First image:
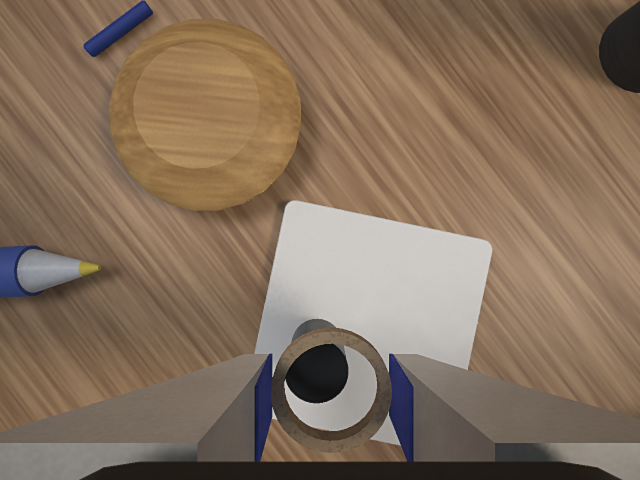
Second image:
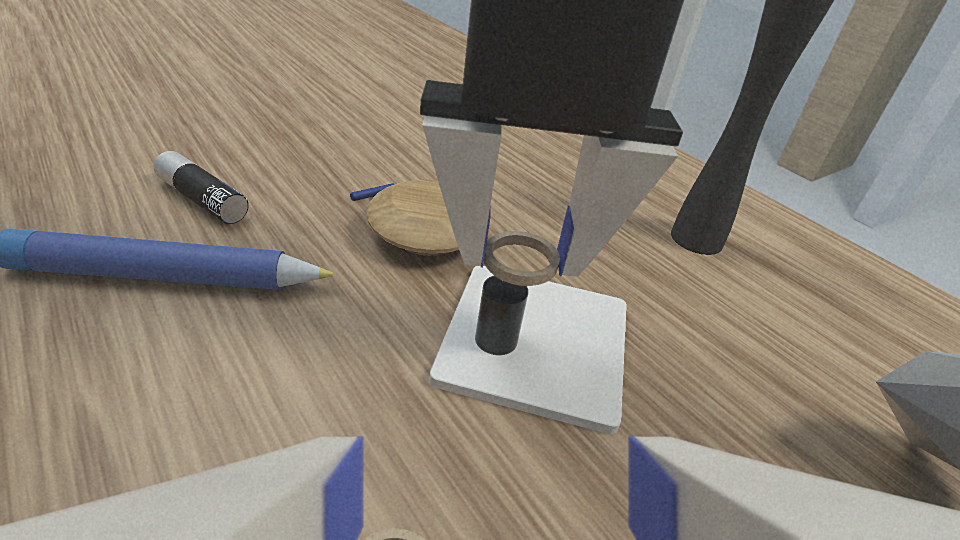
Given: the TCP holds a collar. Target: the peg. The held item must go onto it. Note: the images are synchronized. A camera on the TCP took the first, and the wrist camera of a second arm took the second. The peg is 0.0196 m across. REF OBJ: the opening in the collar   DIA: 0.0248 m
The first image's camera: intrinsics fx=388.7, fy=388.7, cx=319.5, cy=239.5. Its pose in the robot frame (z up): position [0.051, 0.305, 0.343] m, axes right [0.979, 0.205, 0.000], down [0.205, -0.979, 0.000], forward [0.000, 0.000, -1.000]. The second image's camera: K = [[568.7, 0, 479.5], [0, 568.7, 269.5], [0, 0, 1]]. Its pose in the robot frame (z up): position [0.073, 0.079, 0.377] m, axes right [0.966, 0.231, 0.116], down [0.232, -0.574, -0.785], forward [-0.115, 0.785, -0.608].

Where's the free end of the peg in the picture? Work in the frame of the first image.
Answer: (316, 371)

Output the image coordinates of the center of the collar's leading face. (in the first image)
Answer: (330, 384)

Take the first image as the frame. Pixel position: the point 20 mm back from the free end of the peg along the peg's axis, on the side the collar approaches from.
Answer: (315, 398)

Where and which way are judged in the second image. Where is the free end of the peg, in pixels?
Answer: (505, 288)

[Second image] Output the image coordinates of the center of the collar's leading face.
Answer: (520, 262)

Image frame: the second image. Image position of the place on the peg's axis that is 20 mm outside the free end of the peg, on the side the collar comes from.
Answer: (512, 250)

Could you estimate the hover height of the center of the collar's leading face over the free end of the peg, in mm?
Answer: 13.9 mm

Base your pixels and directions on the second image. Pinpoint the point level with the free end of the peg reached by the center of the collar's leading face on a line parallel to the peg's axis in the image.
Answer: (515, 288)

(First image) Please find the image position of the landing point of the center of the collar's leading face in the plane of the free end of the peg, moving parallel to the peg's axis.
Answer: (329, 367)

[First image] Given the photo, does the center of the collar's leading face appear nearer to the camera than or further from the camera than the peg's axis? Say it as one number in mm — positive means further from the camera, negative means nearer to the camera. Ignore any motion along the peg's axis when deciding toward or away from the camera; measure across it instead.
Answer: -0.9

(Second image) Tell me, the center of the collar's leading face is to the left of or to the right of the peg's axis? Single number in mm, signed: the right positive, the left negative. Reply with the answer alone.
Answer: 3.8

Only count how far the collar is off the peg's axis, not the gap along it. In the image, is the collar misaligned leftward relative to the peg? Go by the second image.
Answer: No
